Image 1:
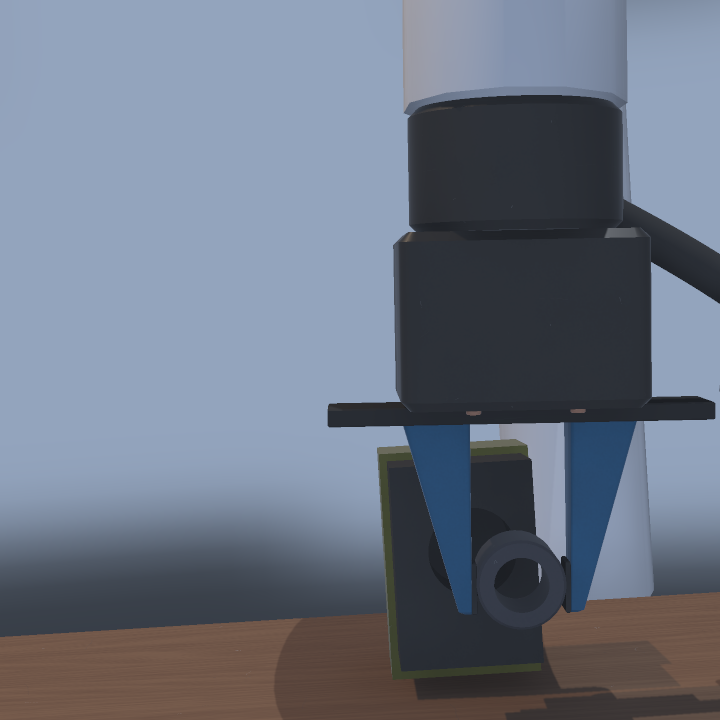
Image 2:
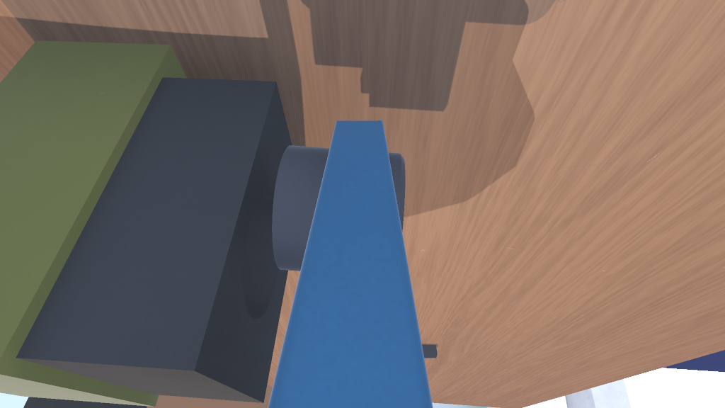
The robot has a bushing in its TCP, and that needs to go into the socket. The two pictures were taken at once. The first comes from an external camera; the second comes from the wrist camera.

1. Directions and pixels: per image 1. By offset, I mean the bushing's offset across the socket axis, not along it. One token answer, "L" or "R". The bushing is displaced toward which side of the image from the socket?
R

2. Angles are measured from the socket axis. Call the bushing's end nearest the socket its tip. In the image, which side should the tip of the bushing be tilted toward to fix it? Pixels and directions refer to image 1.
Left

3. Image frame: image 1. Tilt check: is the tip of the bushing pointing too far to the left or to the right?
right

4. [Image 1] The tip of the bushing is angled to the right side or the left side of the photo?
It is angled to the right side.

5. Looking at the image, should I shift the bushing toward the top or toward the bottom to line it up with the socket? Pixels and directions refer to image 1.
Shift it toward the top of the image.

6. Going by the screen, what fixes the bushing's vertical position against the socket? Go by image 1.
Bring it higher
